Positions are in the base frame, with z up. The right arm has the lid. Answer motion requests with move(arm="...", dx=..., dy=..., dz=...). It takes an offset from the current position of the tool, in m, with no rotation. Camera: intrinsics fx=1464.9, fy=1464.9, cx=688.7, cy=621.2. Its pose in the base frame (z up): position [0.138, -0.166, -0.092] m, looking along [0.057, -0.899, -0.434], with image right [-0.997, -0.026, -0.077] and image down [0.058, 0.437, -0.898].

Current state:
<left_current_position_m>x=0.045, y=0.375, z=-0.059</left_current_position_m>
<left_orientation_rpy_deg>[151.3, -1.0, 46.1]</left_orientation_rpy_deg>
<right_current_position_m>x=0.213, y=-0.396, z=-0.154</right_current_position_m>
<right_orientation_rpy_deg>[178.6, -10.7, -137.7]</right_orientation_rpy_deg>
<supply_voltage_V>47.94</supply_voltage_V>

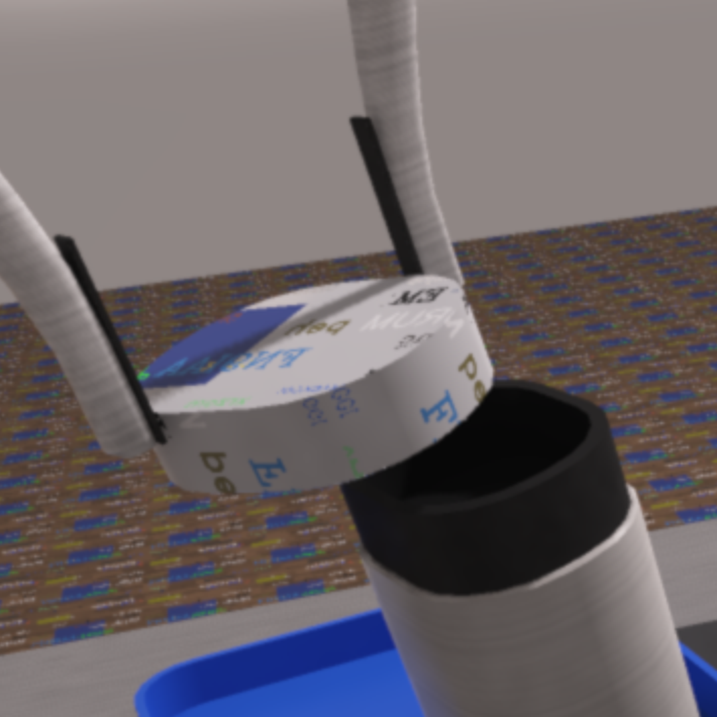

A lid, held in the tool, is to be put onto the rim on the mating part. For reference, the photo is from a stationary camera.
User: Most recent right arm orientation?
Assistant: [178.6, -10.7, -137.7]
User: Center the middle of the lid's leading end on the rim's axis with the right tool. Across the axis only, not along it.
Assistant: move(arm="right", dx=-0.020, dy=-0.004, dz=0.003)
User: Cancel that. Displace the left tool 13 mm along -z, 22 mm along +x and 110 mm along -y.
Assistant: move(arm="left", dx=0.022, dy=-0.110, dz=-0.013)
